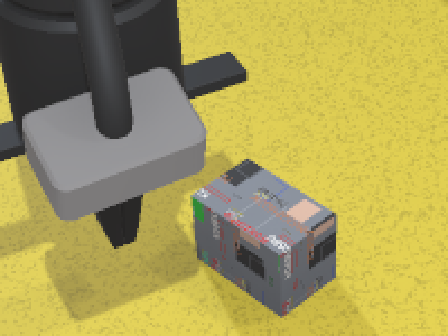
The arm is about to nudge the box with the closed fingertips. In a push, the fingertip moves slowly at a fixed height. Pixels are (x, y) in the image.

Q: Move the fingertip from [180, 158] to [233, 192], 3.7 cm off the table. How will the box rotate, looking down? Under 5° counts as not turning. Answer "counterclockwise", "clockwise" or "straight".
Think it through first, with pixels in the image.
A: In the image, it goes mostly right.
The center of mass is at [264, 236]. Projected to the push's height, it's at [263, 213].
The push's line passes through the center of mass.
Pushing right, through the center of mass, slides it with almost no turn.
Answer: straight
